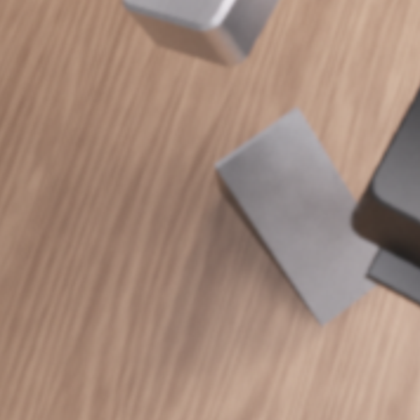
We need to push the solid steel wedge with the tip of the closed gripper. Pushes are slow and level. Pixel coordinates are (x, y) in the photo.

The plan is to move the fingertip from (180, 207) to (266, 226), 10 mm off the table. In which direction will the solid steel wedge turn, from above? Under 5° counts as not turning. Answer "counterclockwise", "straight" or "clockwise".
counterclockwise
